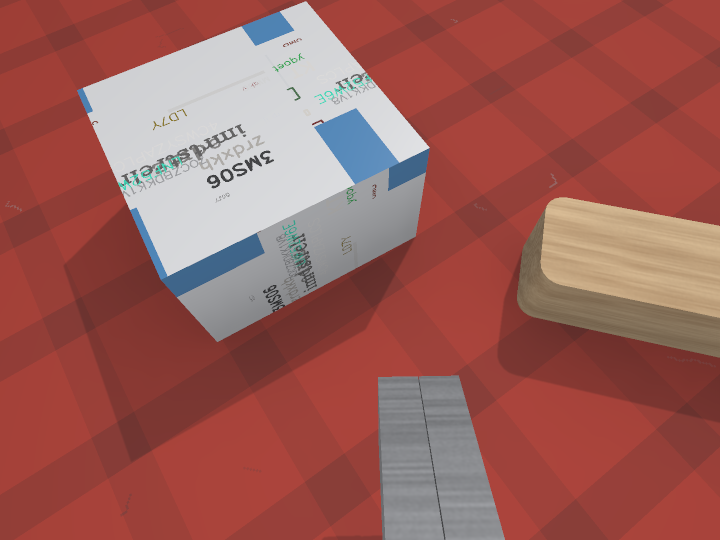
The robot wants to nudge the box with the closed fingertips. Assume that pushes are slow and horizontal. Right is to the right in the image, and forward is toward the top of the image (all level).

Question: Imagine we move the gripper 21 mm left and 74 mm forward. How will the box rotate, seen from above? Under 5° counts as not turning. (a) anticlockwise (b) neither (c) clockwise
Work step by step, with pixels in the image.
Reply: The push goes from (416, 403) to (326, 137).
In the image, it goes mostly up.
The center of mass is at (262, 170). Projected to the push's height, it's at (253, 144).
The push's line passes right of the center of mass.
Pushing up, right of the center of mass, turns it counterclockwise.
Answer: a

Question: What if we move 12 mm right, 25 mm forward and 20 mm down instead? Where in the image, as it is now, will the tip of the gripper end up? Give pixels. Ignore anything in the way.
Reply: (449, 322)

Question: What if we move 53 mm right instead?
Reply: (666, 402)

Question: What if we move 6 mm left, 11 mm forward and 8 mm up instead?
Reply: (388, 340)

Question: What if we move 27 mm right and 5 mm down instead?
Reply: (536, 407)

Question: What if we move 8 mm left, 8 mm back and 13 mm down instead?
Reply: (378, 449)
